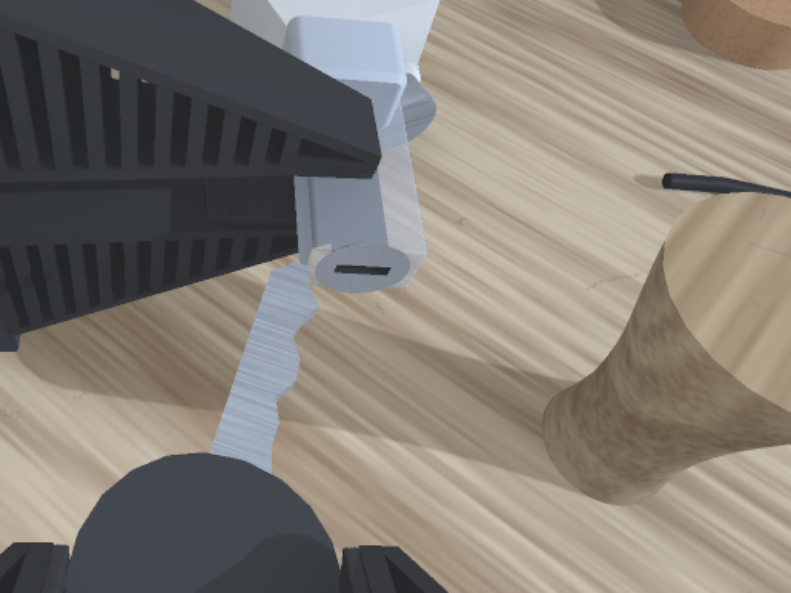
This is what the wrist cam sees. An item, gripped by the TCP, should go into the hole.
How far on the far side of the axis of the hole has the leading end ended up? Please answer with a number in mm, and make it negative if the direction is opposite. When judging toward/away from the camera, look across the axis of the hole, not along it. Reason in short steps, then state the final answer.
Leading end at (300, 268), hole at (362, 269)
Gap along the axis ≈ 2.5 mm
Pushed straight in, it lands at (299, 253)
Its miss has a component of 21.9 px toward the camera
Scale that way ≈ 3.75 px/mm
Offset = 21.9 / 3.75 = 5.8 mm
Final answer: -5.8
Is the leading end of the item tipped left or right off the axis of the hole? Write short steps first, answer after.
Leading end at (300, 268)
30 mm back along its center line: (243, 459)
If it were straight, that would be at (315, 496)
The difference has a component of 62.7 px left
At about 9.11 px/mm, that's 62.7 / 9.11 = 6.9 mm
Its tail end leans asin(6.9 / 30) = 13° that way, so its leading end points right
Final answer: Right
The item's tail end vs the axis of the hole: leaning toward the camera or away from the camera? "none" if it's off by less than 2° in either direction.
Toward
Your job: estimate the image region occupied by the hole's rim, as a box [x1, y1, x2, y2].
[333, 264, 391, 275]
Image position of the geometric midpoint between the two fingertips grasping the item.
(205, 589)
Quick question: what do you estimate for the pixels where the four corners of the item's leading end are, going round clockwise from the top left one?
(294, 261), (310, 266), (306, 275), (291, 270)
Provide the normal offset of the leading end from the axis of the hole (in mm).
10.2 mm
